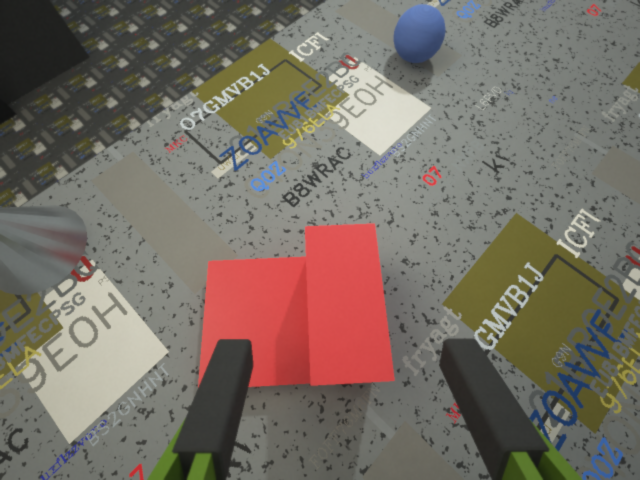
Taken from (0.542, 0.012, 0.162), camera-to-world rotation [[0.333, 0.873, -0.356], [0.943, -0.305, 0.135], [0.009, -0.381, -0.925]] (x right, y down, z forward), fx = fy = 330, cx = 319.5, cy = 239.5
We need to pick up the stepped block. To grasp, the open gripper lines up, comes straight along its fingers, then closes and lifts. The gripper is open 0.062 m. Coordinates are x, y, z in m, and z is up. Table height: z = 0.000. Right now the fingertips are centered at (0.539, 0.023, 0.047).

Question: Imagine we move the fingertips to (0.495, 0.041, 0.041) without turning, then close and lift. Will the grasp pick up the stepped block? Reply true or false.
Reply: true
